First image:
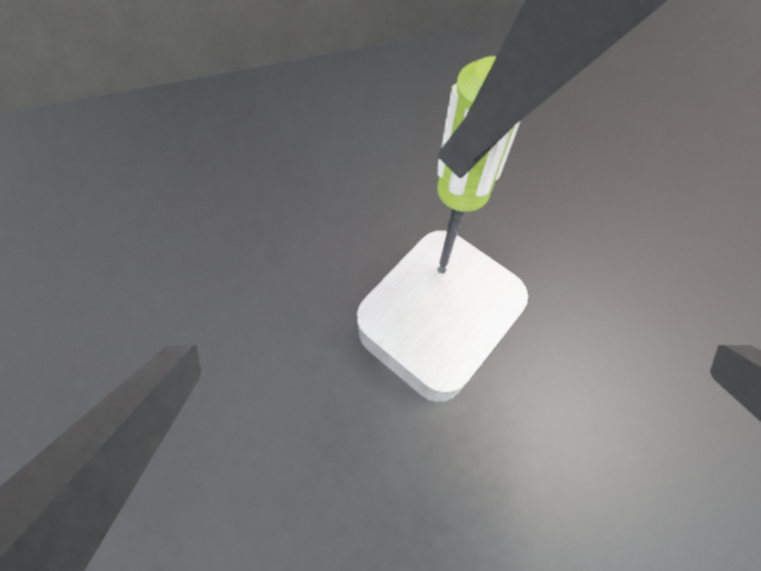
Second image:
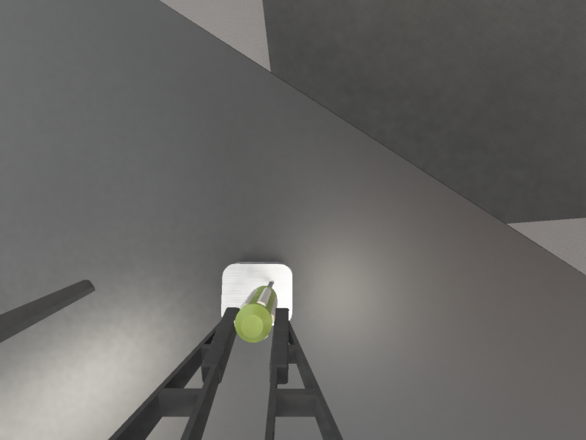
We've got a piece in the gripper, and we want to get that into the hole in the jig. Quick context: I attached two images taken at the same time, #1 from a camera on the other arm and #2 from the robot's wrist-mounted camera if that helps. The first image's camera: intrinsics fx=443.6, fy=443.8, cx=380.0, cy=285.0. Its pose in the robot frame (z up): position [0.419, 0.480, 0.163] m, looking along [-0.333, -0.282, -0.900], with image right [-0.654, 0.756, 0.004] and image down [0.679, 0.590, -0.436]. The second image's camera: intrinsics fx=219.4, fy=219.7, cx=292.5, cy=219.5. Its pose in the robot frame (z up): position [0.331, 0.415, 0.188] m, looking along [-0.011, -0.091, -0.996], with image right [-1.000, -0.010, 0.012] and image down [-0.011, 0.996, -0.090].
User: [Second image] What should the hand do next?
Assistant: It's lined up and straight, so guide it straight in.
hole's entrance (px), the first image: (441, 269)
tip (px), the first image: (443, 264)
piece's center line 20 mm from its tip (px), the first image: (451, 234)
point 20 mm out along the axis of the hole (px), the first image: (449, 241)
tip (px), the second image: (271, 283)
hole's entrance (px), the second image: (271, 282)
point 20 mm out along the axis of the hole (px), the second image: (269, 288)
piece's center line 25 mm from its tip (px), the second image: (267, 291)
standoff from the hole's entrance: 4.5 mm
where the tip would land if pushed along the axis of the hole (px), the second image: (271, 282)
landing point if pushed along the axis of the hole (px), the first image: (441, 269)
